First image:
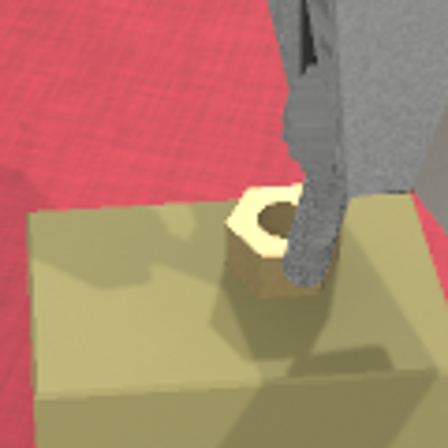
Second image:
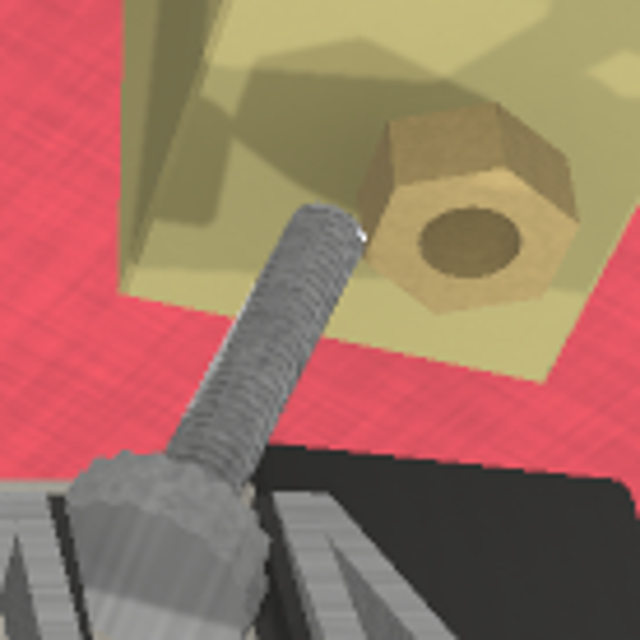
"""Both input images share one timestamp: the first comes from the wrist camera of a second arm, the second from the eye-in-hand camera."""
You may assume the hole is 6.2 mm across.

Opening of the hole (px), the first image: (284, 219)
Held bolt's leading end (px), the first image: (303, 267)
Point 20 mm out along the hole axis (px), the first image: (292, 79)
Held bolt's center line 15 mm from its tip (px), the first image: (323, 201)
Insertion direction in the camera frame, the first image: [0.03, 0.81, 0.58]
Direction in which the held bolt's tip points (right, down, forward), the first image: [-0.02, 0.56, 0.83]
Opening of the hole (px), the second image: (469, 243)
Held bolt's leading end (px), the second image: (328, 231)
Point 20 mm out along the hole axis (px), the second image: (501, 483)
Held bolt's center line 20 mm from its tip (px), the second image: (221, 435)
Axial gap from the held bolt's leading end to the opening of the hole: 0.9 mm
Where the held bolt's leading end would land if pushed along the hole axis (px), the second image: (327, 221)
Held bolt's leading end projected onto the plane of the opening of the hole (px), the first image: (303, 273)
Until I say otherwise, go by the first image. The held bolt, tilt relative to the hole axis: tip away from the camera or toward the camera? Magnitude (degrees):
19.7° away
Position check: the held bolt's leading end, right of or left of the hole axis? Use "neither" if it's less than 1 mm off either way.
Right
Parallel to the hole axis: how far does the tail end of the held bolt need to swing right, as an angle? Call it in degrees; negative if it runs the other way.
-5.8
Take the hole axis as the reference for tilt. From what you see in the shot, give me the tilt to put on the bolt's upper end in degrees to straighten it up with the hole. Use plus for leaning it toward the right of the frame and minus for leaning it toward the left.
-5.8°
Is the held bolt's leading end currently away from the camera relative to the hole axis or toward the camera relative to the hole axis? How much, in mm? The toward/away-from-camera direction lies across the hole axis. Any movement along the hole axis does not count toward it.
8.6 mm toward
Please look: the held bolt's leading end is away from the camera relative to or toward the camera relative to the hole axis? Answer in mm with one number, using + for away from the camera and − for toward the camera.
-8.6
